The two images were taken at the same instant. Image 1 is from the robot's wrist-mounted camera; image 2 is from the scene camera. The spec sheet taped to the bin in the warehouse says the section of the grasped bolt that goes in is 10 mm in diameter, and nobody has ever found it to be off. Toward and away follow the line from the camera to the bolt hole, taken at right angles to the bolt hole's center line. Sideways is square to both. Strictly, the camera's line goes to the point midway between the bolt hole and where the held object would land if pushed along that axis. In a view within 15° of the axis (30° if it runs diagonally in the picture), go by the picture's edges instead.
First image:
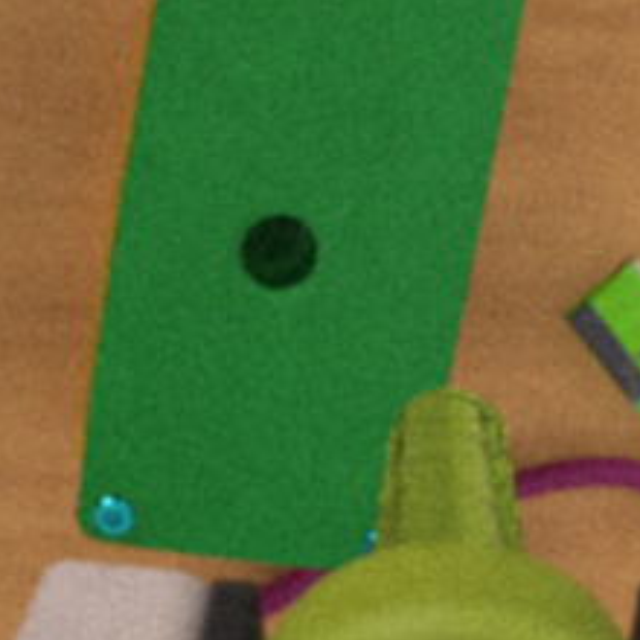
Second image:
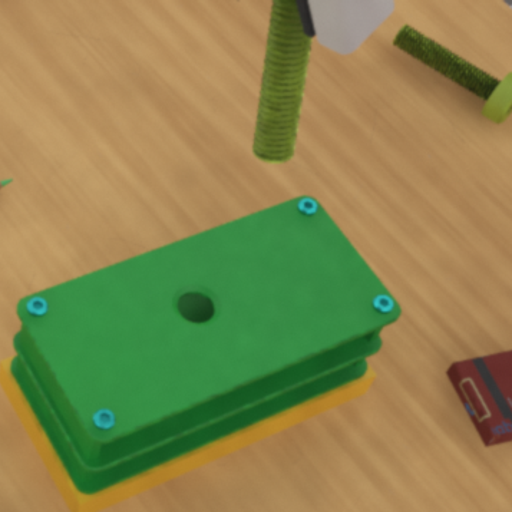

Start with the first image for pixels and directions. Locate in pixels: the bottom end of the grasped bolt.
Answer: x=448, y=440
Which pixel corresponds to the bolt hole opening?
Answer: x=280, y=254
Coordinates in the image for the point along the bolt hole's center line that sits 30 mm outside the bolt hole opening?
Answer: x=308, y=314
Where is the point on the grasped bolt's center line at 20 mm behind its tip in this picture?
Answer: x=448, y=527
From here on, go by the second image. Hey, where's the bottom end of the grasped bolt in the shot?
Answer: x=272, y=152
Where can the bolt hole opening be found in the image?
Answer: x=196, y=305
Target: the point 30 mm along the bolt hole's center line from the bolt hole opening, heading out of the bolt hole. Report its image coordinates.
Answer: x=218, y=241
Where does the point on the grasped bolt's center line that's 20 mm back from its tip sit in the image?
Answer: x=283, y=77
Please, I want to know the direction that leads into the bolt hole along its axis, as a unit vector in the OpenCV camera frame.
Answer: [-0.09, 0.55, 0.83]
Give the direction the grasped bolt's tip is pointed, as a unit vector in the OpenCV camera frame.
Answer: [0.01, 0.73, 0.68]
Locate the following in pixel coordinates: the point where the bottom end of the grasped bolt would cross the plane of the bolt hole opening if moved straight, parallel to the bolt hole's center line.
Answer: x=212, y=320
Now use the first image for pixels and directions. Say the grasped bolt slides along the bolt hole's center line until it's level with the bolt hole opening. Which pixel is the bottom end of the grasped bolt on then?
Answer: x=326, y=252
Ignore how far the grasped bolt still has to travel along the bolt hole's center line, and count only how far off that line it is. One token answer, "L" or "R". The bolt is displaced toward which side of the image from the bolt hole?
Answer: R
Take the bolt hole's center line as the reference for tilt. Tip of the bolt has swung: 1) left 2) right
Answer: 2
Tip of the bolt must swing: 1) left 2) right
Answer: 1
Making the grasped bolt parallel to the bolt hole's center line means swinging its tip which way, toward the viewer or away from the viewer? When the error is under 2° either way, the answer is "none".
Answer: Toward
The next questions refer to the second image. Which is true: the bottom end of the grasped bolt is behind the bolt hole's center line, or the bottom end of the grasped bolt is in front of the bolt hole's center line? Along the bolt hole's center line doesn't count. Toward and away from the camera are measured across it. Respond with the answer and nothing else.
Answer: In front
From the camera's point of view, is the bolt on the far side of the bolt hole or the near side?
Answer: The near side
